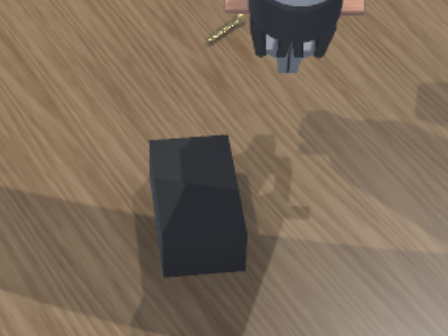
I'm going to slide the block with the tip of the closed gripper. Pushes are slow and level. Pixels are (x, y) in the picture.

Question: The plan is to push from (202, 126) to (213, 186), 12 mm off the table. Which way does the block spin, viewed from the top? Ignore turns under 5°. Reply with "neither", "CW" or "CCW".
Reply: CW
